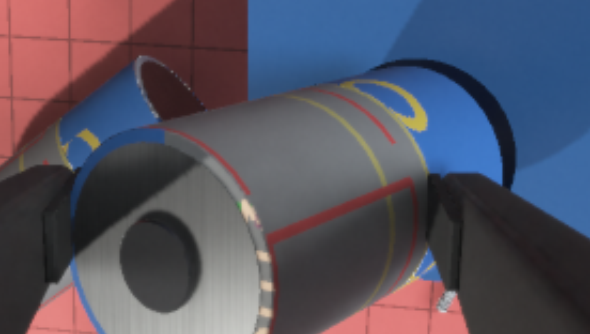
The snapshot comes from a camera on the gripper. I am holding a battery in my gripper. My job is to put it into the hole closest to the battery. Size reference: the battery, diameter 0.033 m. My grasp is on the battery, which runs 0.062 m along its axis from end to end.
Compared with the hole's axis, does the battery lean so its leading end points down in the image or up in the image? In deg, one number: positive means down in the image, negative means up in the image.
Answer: 0
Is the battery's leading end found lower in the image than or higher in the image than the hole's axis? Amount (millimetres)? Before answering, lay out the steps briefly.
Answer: Leading end at [410, 166], hole at [415, 156]
Gap along the axis ≈ 10.6 mm
Pushed straight in, it lands at [421, 152]
Its miss has a component of 5.2 px up in the image
Scale that way ≈ 5.64 px/mm
Offset = 5.2 / 5.64 = 0.9 mm
Final answer: 0.9 mm higher
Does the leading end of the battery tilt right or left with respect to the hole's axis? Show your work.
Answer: Leading end at [410, 166]
50 mm back along its center line: [218, 241]
If it were straight, that would be at [333, 262]
The difference has a component of 122.3 px left
At about 7.71 px/mm, that's 122.3 / 7.71 = 15.9 mm
Its rear end leans asin(15.9 / 50) = 19° that way, so its leading end points right
Final answer: right
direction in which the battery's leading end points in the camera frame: [0.58, -0.22, 0.78]
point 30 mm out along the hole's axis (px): [379, 202]
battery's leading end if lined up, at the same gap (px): [404, 171]
